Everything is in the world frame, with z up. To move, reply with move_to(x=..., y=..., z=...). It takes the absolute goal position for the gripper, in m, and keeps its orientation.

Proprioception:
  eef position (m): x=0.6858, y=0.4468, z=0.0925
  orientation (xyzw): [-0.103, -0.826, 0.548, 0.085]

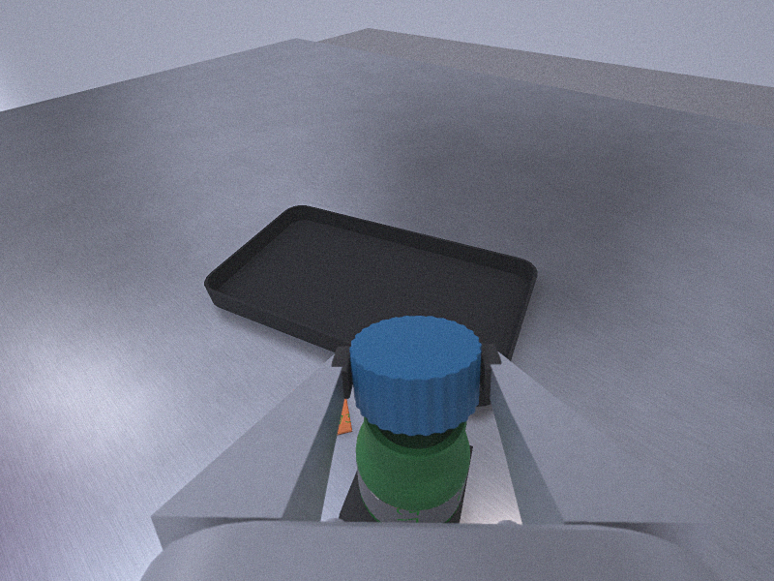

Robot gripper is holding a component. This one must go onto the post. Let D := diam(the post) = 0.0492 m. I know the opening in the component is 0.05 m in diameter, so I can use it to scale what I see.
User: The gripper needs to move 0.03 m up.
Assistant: move_to(x=0.6858, y=0.4468, z=0.1225)
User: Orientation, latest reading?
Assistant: [-0.103, -0.826, 0.548, 0.085]
